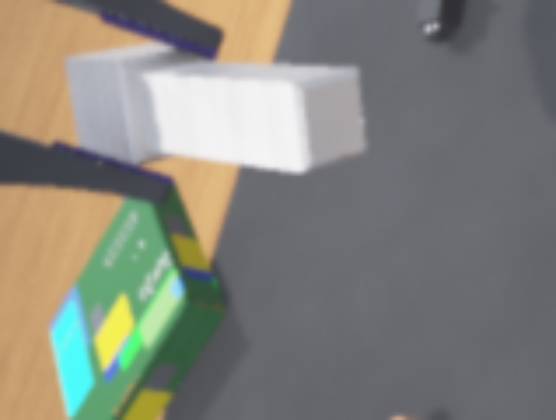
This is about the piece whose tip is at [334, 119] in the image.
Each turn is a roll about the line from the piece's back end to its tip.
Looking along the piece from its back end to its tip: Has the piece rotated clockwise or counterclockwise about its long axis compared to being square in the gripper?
clockwise
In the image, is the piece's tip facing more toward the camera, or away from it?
toward
